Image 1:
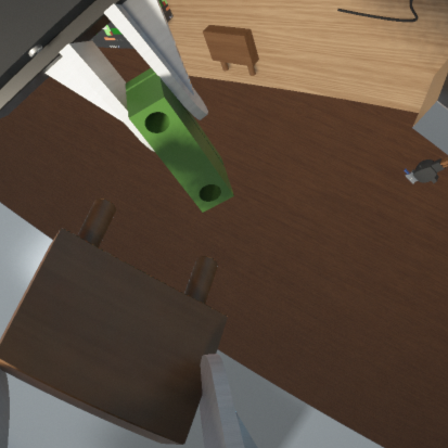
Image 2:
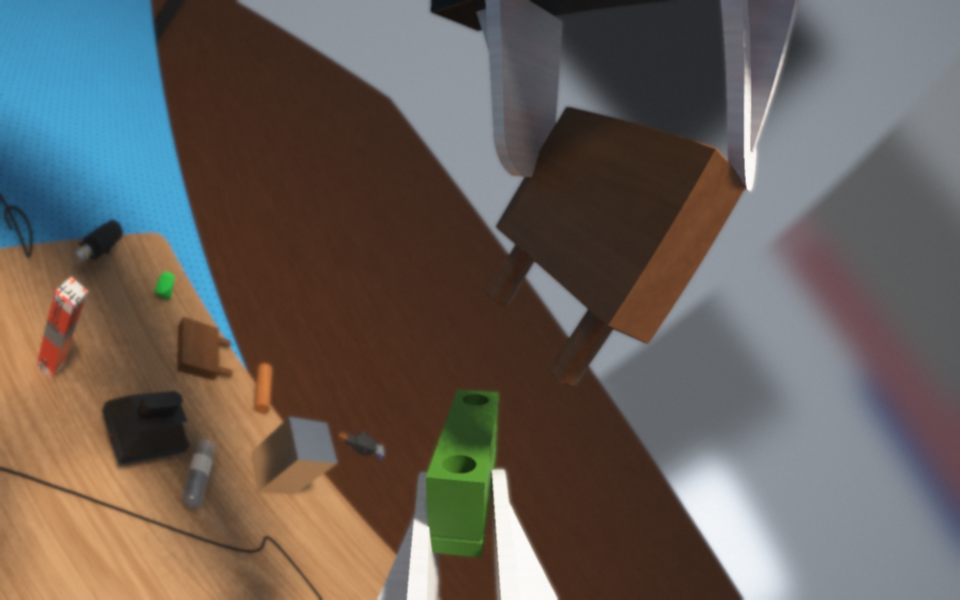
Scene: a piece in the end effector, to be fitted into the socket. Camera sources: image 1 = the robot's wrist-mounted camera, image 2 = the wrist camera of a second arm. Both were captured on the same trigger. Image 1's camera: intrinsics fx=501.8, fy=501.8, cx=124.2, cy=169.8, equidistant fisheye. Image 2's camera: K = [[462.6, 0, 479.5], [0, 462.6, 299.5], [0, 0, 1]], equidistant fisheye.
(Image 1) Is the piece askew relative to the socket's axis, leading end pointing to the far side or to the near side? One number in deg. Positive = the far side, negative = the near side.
-11
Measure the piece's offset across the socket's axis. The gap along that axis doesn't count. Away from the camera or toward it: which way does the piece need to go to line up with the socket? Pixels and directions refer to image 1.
toward
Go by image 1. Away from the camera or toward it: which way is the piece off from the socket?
away
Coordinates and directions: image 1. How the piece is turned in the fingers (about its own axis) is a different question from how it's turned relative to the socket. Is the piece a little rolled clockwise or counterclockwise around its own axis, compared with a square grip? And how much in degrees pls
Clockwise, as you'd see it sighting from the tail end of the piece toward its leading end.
Clockwise, 22 degrees
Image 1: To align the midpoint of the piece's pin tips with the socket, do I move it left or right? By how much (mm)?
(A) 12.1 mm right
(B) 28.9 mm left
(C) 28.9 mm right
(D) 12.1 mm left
A
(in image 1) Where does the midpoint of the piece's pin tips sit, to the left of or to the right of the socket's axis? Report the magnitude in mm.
Left, 12.1 mm
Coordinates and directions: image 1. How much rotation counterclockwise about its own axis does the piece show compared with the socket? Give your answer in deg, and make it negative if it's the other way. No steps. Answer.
31
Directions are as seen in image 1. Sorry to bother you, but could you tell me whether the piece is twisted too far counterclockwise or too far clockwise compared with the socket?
Counterclockwise
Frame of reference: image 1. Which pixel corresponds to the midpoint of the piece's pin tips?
[158, 233]
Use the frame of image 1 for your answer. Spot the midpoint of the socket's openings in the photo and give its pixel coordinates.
[185, 159]
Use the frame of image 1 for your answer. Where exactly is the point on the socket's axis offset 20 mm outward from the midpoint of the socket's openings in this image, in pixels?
[194, 200]
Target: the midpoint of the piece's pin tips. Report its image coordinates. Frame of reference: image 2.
[525, 334]
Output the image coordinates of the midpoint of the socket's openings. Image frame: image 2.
[468, 427]
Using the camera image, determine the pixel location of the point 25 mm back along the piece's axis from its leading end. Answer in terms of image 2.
[582, 243]
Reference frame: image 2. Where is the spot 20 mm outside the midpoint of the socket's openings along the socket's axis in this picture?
[470, 355]
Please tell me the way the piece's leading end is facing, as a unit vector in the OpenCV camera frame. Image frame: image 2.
[-0.49, 0.83, 0.26]
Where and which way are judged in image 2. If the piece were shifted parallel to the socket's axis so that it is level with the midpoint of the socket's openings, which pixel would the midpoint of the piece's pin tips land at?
[518, 432]
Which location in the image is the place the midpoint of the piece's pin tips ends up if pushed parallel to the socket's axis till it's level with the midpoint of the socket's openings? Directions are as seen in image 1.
[150, 177]
